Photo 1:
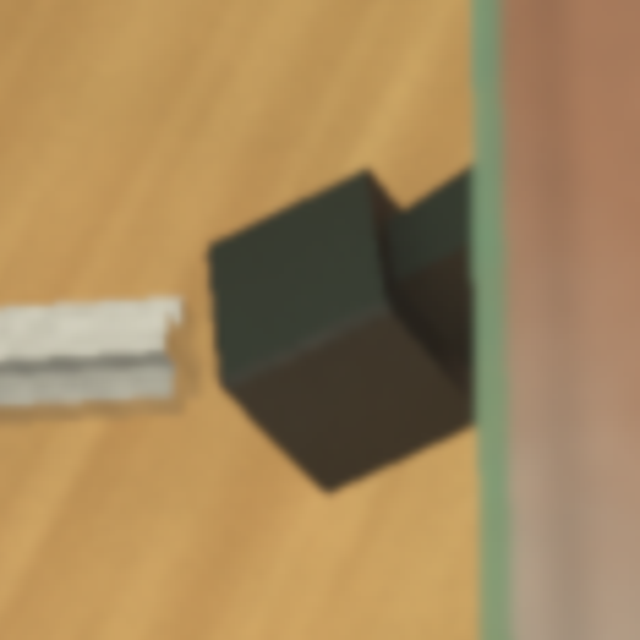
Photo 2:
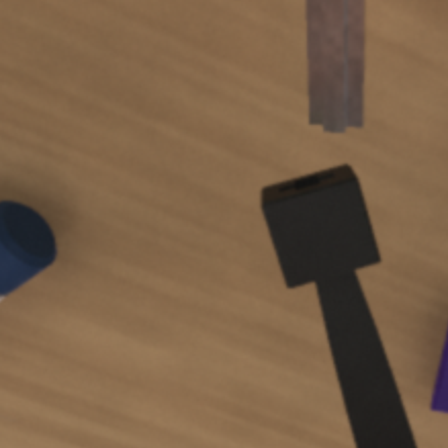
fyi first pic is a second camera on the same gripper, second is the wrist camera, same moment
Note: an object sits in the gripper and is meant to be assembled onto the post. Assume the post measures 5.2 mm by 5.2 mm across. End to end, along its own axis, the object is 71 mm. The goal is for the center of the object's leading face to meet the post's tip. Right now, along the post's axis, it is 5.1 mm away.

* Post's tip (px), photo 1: (183, 355)
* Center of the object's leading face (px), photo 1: (264, 372)
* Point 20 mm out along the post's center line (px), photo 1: (597, 332)
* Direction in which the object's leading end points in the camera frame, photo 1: [-0.90, 0.41, 0.12]
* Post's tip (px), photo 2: (337, 122)
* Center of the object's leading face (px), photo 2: (306, 182)
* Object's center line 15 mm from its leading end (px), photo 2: (349, 322)
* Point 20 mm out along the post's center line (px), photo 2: (339, 296)
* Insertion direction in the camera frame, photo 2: [0.05, -0.81, -0.58]
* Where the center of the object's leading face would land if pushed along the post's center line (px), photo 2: (305, 132)
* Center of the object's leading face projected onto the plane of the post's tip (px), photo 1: (156, 378)

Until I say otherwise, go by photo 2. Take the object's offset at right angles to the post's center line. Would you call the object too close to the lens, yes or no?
Yes

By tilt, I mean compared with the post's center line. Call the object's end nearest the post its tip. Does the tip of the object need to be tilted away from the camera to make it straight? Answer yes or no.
no

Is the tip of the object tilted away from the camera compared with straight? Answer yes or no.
yes

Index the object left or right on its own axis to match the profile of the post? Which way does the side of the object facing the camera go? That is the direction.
Left

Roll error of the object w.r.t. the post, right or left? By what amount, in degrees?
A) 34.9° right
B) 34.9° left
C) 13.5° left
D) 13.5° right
D

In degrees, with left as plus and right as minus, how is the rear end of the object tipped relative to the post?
-15.3°

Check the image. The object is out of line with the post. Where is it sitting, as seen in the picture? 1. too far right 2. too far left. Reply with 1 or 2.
2
